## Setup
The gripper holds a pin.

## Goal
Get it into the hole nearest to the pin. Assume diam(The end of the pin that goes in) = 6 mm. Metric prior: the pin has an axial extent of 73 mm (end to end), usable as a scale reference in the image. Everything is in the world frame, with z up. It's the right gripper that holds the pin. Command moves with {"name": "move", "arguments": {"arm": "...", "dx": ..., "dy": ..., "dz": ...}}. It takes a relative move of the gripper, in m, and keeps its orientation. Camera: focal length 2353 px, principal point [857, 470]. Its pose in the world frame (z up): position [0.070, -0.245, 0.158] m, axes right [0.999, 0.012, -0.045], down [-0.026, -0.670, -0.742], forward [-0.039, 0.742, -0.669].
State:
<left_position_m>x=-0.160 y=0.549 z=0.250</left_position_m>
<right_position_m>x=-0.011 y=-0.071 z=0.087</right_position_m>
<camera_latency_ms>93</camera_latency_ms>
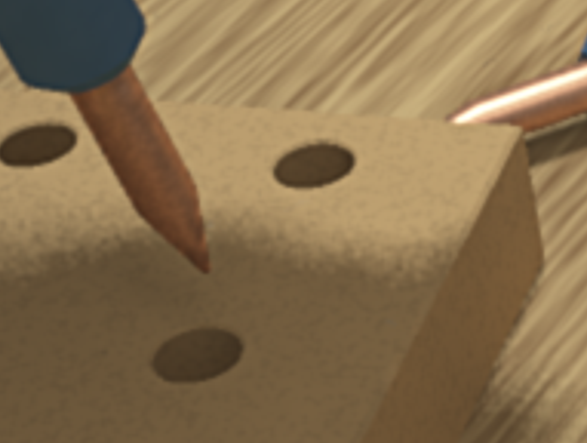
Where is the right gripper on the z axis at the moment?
0.087 m

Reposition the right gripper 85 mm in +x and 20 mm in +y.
{"name": "move", "arguments": {"arm": "right", "dx": 0.085, "dy": 0.020, "dz": 0.000}}

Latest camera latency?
93 ms

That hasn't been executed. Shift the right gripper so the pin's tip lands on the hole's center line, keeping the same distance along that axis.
{"name": "move", "arguments": {"arm": "right", "dx": -0.003, "dy": -0.002, "dz": 0.000}}
